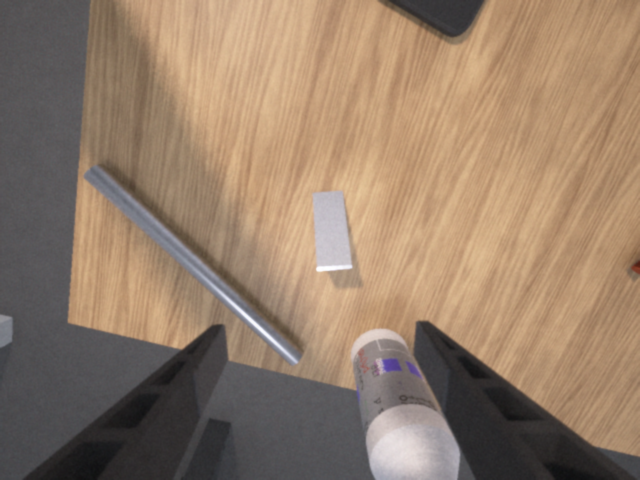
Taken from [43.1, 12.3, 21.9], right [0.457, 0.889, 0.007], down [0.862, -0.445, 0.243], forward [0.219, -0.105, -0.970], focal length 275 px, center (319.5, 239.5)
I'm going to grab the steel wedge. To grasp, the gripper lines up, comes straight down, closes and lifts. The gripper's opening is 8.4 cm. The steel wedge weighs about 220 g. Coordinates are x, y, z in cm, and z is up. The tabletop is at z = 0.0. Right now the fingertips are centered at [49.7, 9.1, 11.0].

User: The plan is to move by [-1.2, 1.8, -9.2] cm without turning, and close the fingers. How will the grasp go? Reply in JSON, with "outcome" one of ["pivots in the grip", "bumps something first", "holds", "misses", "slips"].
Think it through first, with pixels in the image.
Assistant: Open fingertips: [277, 246] and [388, 244]
Their height above the table: 1.8 cm
Way in: clear.
The fingers overlap it by 2.7 cm from their tips.
Width at the pads: 2.3 cm
Once gripped, the pads press on it head-on.
Weight: about 220 g
Center of mass: [330, 234], 0.9 cm horizontally from the middle of where it's gripped
The pads can hold that.
Answer: {"outcome": "holds"}

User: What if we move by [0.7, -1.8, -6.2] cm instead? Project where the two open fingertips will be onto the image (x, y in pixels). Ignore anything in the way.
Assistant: [238, 305] and [362, 303]

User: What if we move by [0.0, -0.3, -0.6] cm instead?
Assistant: [224, 336] and [403, 333]

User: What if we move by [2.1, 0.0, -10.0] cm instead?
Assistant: [279, 288] and [382, 286]

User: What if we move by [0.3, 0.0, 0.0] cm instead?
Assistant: [230, 346] and [416, 342]

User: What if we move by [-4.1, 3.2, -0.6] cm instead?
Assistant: [243, 226] and [442, 223]

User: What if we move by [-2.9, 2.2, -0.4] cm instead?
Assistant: [237, 263] and [431, 259]

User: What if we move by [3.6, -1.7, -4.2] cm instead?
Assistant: [255, 357] and [388, 354]
